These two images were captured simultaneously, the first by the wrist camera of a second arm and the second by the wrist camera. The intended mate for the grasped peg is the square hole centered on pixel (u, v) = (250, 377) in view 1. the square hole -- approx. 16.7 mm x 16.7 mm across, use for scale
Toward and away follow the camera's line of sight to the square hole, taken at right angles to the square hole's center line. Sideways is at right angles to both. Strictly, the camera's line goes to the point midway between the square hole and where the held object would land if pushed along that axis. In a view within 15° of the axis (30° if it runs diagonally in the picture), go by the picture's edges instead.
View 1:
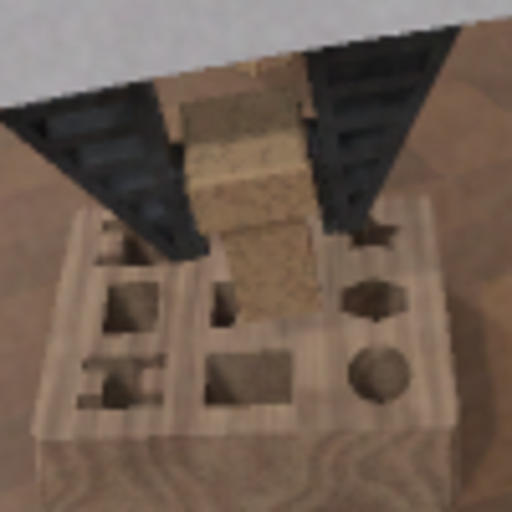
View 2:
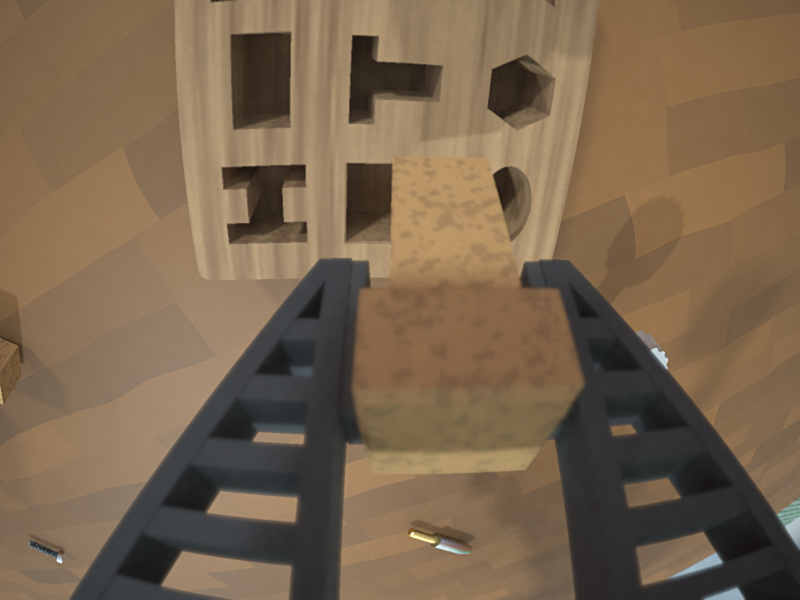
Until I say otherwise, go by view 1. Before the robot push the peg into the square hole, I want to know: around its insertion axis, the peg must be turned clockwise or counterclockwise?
Clockwise

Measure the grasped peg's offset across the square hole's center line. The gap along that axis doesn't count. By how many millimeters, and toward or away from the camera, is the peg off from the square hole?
7.4 mm away from the camera.

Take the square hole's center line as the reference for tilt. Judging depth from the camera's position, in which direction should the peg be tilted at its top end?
Away from the camera's position

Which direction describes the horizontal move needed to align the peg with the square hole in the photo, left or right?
Left

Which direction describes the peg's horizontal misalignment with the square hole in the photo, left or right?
Right

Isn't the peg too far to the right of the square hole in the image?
Yes

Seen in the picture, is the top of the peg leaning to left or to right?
left

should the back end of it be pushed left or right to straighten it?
right
